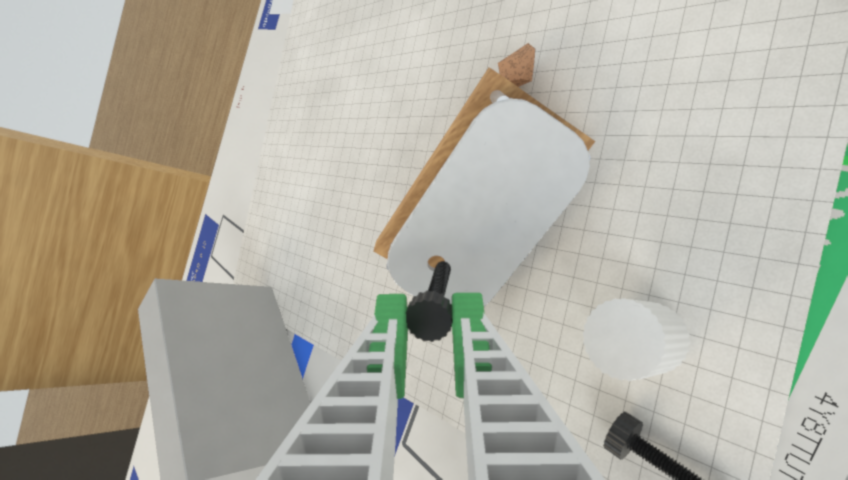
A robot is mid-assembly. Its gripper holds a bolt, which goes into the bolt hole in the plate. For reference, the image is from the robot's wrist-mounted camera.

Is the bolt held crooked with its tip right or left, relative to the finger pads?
Right

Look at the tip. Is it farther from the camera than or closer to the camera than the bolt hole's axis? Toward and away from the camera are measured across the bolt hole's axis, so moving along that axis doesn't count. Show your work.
Tip at (443,267), bolt hole at (436,263)
Gap along the axis ≈ 10.1 mm
Pushed straight in, it lands at (442,256)
Its miss has a component of 7.5 px closer to the camera
Scale that way ≈ 2.3 px/mm
Offset = 7.5 / 2.3 = 3.3 mm
Final answer: Closer

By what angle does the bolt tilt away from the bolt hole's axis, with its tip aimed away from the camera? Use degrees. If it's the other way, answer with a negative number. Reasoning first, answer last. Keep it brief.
Tip at (443,267)
30 mm back along its center line: (431,308)
If it were straight, that would be at (445,312)
The difference has a component of 3.4 px closer to the camera
At about 2.76 px/mm, that's 3.4 / 2.76 = 1.2 mm
Its rear end leans asin(1.2 / 30) = 2° that way, so its tip points farther from the camera
Final answer: 2

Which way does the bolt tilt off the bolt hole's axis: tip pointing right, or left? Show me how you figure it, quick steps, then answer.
Tip at (443,267)
30 mm back along its center line: (431,308)
If it were straight, that would be at (445,312)
The difference has a component of 13.5 px left
At about 3.23 px/mm, that's 13.5 / 3.23 = 4.2 mm
Its rear end leans asin(4.2 / 30) = 8° that way, so its tip points right
Final answer: Right
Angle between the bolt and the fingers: 15°
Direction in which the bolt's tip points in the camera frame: [0.16, -0.37, 0.92]
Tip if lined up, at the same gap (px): (436,275)
